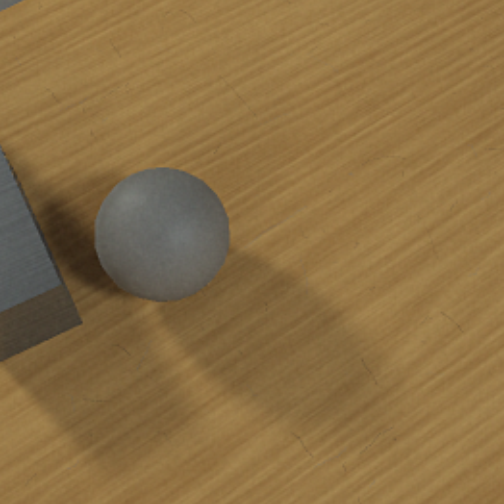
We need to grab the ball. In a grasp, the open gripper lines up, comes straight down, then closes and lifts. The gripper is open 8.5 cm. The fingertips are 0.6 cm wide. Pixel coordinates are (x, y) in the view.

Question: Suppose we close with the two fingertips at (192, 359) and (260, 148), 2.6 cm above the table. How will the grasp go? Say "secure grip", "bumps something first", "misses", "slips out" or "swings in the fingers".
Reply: slips out
